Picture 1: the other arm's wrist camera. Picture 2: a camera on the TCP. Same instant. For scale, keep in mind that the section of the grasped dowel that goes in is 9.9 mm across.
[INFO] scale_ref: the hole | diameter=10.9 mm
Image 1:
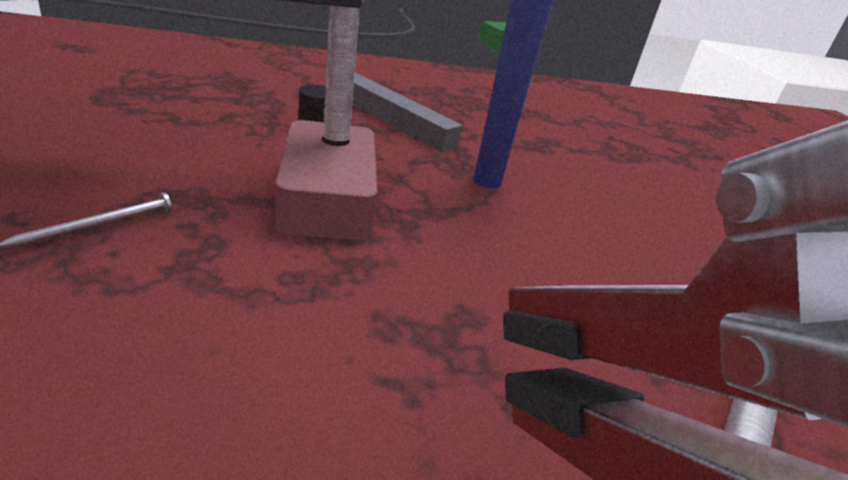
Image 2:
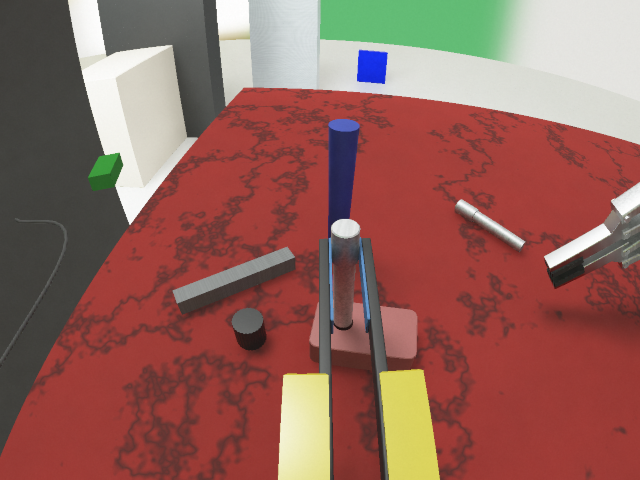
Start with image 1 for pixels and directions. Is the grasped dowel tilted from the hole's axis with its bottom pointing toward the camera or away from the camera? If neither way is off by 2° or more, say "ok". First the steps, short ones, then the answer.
If it were straight, the grasped dowel would be seen about 66° from end-on
It's seen about 69° from end-on
Its top leans 69 - 66 = 3° away from the camera, so its bottom points toward the camera
=> toward
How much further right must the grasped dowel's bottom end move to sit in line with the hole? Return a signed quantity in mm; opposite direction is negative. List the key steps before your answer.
Bottom at (336, 136), hole at (335, 140)
Gap along the axis ≈ 1.6 mm
Pushed straight in, it lands at (336, 139)
Its miss has a component of 0.7 px right
Scale that way ≈ 2.67 px/mm
Offset = 0.7 / 2.67 = 0.3 mm
=> -0.3
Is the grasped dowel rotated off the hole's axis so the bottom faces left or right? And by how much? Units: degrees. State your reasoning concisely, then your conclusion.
Bottom at (336, 136)
30 mm back along its center line: (341, 55)
If it were straight, that would be at (342, 56)
The difference has a component of 1.3 px left
At about 2.9 px/mm, that's 1.3 / 2.9 = 0.4 mm
Its top leans asin(0.4 / 30) = 1° that way, so its bottom points right
=> right, 1°
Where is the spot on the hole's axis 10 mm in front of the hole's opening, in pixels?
(337, 115)
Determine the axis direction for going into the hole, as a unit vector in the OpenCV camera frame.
[-0.16, 0.83, 0.54]
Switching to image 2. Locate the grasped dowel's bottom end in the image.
(342, 320)
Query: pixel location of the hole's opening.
(343, 322)
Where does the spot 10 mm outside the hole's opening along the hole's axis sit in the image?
(344, 311)
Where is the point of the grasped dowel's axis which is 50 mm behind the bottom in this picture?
(344, 254)
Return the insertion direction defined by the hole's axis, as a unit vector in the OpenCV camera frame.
[-0.02, 0.75, 0.66]
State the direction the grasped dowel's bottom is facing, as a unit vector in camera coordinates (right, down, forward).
[0.02, 0.74, 0.67]
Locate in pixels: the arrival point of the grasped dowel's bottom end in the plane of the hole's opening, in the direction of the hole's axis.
(342, 321)
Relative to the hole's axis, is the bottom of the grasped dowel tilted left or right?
right
